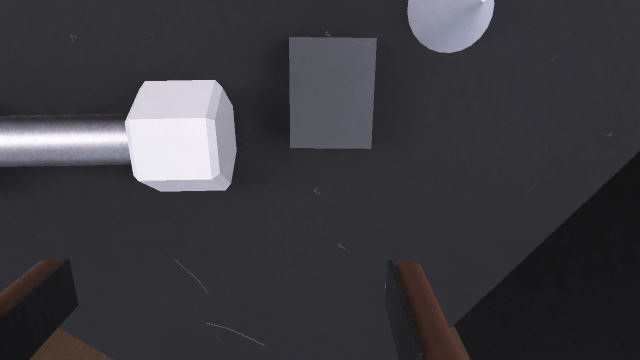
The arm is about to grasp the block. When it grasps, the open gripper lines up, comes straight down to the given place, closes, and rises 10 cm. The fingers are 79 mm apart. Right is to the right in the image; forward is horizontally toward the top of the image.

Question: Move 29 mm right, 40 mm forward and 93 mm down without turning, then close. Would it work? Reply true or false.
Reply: false

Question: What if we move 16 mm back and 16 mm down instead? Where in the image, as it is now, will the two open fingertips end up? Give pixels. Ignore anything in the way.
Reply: (113, 298) and (375, 299)

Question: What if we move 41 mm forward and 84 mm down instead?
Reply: (167, 83) and (359, 84)

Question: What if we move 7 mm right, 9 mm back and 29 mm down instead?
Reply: (149, 258) and (391, 258)

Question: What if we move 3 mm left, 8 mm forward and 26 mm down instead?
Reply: (106, 213) and (365, 214)
